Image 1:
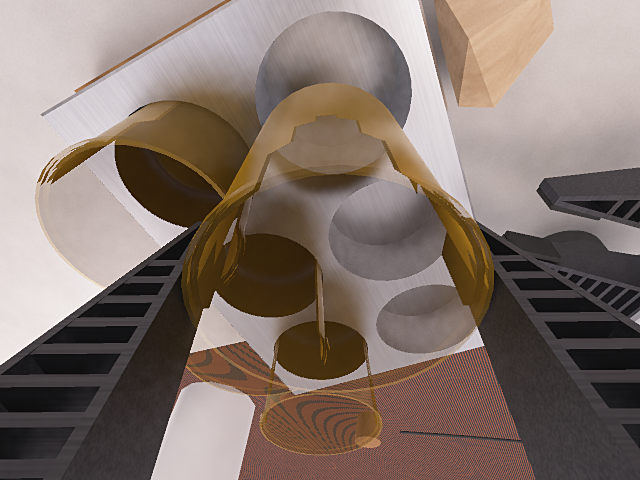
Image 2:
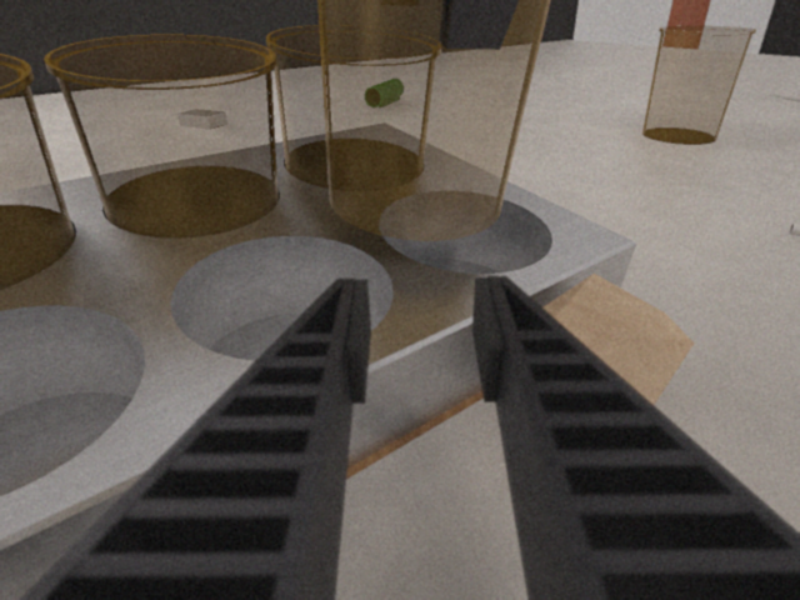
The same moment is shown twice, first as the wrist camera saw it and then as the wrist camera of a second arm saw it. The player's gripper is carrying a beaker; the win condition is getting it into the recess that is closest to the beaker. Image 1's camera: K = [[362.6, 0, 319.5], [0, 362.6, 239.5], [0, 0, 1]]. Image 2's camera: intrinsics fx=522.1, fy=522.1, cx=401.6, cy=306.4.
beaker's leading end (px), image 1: [330, 159]
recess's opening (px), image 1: [333, 102]
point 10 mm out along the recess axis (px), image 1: [334, 111]
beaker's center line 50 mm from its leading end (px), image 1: [333, 236]
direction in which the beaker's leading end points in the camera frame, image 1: [0.01, -0.58, 0.81]
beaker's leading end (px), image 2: [415, 199]
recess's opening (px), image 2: [465, 226]
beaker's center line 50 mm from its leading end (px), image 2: [430, 18]
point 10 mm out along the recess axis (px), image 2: [469, 198]
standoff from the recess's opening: 10.3 mm
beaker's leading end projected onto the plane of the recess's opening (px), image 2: [412, 228]
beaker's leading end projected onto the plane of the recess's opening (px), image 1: [329, 148]
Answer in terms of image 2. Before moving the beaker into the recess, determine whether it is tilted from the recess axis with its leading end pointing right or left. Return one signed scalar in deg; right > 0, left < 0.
0
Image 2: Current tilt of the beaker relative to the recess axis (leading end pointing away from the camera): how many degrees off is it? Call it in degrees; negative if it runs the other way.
0
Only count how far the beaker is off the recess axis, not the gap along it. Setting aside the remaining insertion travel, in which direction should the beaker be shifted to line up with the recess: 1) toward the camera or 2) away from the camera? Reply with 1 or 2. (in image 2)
2
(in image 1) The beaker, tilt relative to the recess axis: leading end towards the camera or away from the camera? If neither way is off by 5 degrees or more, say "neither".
neither
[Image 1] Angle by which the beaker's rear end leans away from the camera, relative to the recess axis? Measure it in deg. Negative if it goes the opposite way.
-1
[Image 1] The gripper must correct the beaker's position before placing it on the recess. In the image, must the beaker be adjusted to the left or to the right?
To the right
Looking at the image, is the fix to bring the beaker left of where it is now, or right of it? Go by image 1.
The fix is to bring it right.
